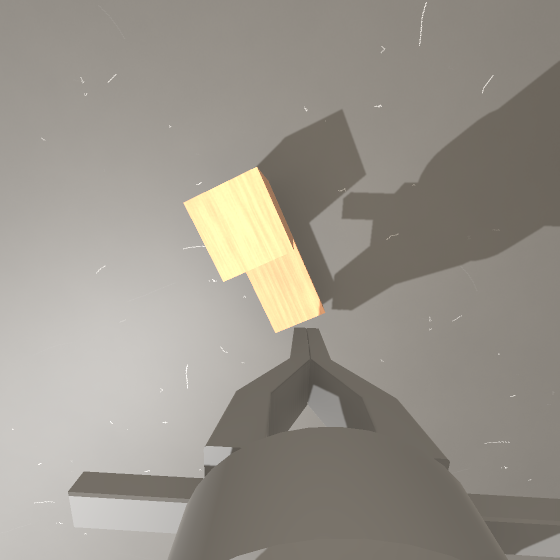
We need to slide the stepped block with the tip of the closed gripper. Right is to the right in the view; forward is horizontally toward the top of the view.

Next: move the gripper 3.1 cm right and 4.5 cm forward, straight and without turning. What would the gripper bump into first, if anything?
Nothing
